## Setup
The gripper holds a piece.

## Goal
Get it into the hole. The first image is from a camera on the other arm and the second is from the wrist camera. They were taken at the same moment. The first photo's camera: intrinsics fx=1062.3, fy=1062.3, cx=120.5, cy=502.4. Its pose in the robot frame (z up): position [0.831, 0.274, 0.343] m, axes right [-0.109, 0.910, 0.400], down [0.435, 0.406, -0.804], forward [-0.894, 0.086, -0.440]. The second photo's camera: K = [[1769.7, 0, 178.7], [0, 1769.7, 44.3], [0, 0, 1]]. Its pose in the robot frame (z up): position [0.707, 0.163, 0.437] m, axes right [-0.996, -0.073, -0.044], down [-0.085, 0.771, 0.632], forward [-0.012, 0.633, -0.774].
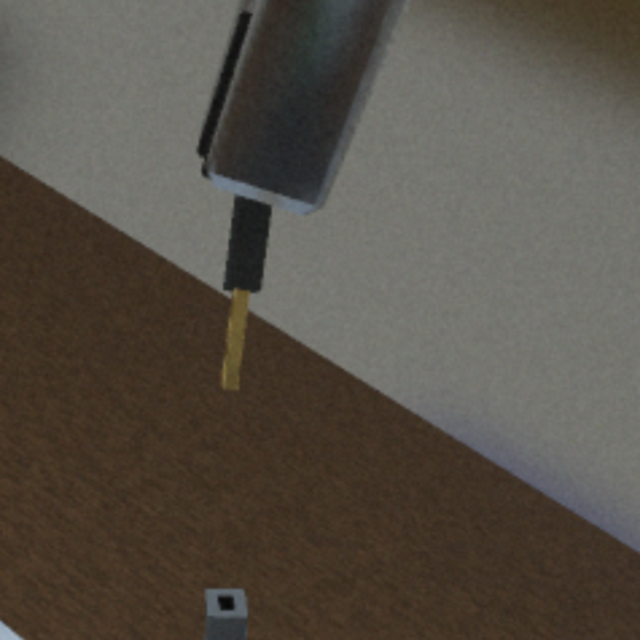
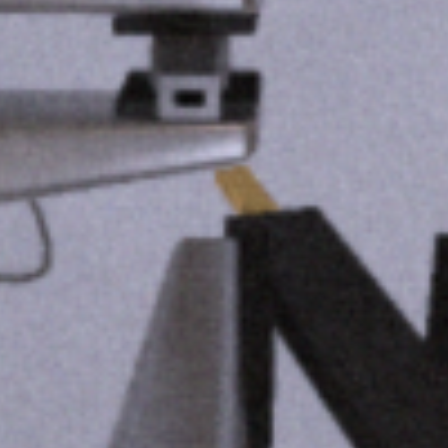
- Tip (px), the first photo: (228, 388)
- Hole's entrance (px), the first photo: (226, 602)
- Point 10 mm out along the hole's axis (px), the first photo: (229, 539)
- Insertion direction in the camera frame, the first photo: [0.00, 0.90, 0.44]
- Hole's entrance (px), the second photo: (189, 97)
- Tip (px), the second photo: (231, 175)
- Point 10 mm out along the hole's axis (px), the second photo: (189, 123)
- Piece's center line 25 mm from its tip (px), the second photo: (312, 286)
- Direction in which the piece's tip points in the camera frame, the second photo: [-0.28, -0.36, 0.89]
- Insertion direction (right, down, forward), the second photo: [0.01, -0.27, 0.96]
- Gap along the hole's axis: 30.1 mm
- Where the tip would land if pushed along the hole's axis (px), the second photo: (227, 92)
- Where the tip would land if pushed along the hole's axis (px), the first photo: (218, 585)

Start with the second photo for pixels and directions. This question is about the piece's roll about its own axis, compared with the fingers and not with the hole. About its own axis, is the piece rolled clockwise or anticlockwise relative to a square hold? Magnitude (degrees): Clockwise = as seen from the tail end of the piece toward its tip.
Unclear from this view: somewhere between 6° clockwise and 28° anticlockwise. A closer look or another angle would help.

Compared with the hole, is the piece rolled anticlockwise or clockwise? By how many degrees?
Unclear from this view: somewhere between 14° clockwise and 20° anticlockwise. A closer look or another angle would help.

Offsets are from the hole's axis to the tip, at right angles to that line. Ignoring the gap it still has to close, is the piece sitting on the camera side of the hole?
Yes

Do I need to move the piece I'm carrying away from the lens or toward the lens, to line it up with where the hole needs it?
I need to move it away from the lens.

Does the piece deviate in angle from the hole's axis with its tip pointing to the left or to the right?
Left

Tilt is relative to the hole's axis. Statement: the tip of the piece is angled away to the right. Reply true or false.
false

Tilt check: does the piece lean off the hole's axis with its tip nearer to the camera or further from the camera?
Nearer

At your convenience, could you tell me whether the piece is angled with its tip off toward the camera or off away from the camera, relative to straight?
Toward

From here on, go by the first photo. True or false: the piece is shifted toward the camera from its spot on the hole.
False
